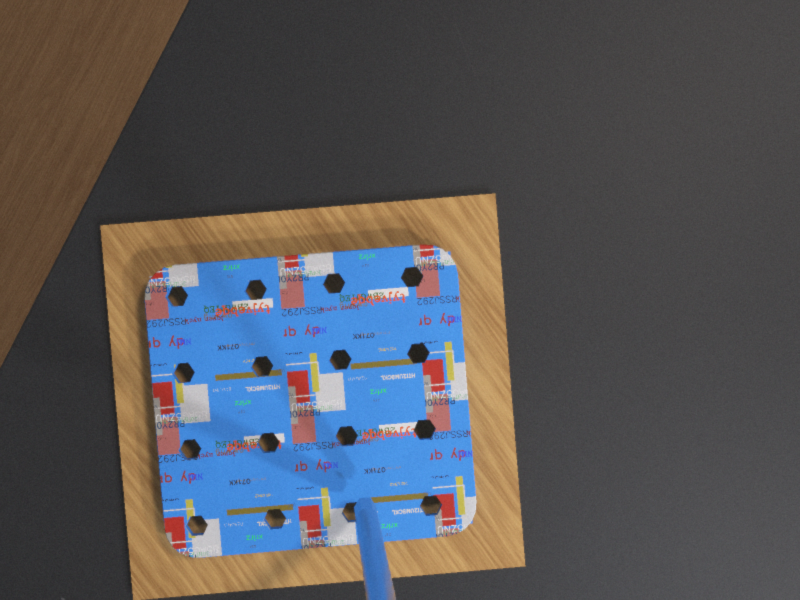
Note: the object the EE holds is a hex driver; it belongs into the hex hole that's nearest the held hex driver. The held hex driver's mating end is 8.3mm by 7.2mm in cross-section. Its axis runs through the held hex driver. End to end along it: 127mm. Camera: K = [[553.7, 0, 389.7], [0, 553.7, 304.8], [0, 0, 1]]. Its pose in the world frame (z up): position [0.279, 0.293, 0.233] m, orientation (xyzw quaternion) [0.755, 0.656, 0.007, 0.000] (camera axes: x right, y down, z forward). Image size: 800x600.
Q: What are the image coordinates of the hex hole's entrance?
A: [352, 512]
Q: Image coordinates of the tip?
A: [364, 506]
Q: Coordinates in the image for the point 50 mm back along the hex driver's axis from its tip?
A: [378, 586]
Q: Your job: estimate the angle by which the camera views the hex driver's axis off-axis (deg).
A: 27 degrees
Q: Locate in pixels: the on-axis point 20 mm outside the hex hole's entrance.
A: [349, 533]
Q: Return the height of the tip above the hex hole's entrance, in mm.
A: 9.4 mm
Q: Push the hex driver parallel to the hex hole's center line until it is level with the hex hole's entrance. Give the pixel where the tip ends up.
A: [365, 497]
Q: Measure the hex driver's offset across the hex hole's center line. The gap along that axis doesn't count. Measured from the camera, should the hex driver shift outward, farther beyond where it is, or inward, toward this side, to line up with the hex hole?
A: Outward
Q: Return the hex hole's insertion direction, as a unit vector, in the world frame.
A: [0.00, 0.00, -1.00]
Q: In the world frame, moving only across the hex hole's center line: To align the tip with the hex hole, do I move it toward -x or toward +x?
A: +x
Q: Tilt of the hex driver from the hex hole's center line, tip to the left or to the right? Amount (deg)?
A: left, 7 degrees
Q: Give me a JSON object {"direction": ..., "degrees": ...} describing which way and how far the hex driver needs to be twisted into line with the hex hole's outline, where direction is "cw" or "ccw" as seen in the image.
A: {"direction": "ccw", "degrees": 5}
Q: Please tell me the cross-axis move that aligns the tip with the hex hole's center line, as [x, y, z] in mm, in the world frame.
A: [5.3, -5.9, 0.0]
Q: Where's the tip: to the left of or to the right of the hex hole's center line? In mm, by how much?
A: right, 4.3 mm
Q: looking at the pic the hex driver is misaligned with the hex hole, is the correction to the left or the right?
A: to the left
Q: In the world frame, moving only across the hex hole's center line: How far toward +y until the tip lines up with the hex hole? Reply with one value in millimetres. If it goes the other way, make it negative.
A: -5.9
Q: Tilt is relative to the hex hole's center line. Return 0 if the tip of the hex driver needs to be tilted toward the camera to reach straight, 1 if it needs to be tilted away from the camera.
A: 1
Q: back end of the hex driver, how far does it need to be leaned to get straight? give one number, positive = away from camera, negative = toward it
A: -5°
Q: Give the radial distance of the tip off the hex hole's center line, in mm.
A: 7.9 mm
